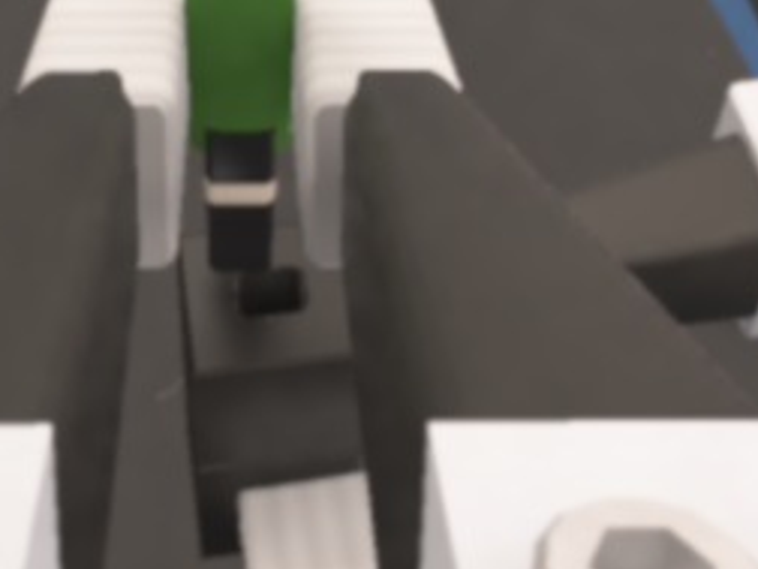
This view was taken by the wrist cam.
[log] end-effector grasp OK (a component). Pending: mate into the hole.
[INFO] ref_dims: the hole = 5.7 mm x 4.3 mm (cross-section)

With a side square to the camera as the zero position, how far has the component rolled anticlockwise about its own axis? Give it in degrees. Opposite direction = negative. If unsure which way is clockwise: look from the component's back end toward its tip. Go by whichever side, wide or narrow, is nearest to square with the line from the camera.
0

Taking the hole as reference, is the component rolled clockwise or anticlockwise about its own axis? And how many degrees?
clockwise, 7°

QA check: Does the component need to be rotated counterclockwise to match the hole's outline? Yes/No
Yes

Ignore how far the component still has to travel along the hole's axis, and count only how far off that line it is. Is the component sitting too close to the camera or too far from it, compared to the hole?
Too far

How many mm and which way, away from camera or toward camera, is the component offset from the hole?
1.7 mm away from the camera.

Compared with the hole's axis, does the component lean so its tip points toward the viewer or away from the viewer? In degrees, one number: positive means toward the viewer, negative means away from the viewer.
0

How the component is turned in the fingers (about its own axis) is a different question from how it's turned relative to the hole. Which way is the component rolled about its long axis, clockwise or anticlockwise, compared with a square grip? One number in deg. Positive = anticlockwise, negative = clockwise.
0

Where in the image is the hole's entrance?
(271, 291)

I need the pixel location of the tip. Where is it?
(240, 253)

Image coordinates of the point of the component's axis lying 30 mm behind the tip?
(240, 4)

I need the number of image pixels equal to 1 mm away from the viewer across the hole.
10.8

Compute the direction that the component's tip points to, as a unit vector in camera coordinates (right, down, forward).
[-0.01, 0.70, 0.71]

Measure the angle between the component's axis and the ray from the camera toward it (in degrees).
32°

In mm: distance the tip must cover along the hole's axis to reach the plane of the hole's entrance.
2.9 mm

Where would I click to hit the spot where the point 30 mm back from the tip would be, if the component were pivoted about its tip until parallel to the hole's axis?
(240, 4)

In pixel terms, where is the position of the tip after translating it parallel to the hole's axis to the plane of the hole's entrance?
(240, 272)
